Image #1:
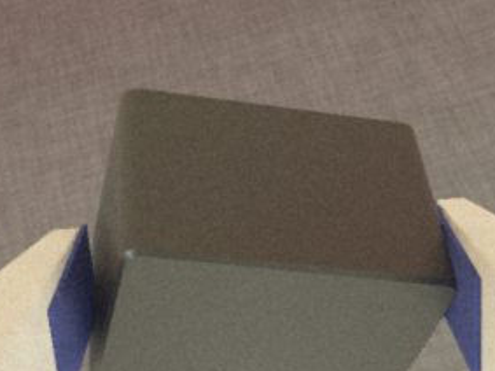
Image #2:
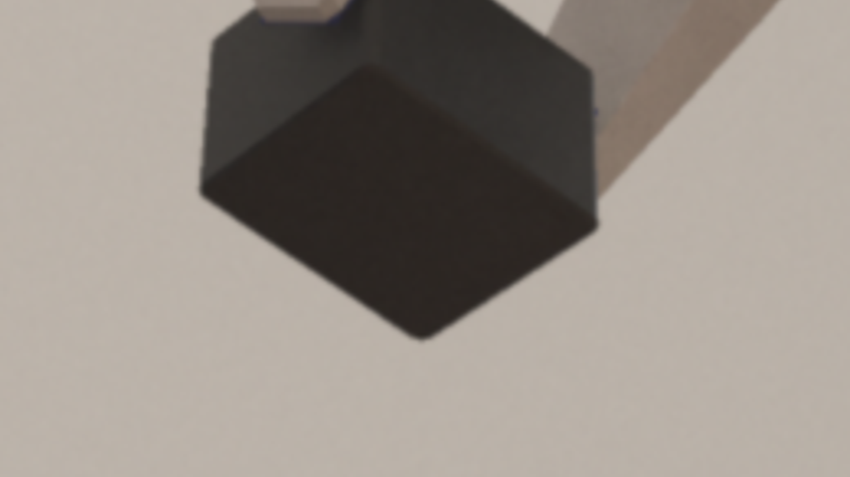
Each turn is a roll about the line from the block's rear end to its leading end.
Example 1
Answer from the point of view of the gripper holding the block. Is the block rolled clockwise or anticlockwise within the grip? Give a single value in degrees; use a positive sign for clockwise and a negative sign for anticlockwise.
18
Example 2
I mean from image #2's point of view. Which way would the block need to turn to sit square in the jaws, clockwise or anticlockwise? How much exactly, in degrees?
18 degrees clockwise
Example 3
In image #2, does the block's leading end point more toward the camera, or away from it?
toward
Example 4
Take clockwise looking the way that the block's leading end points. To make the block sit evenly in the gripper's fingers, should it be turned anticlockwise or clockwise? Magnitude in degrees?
18 degrees anticlockwise
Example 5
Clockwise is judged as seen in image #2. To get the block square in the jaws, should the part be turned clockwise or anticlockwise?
clockwise
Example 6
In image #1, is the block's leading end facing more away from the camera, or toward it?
away
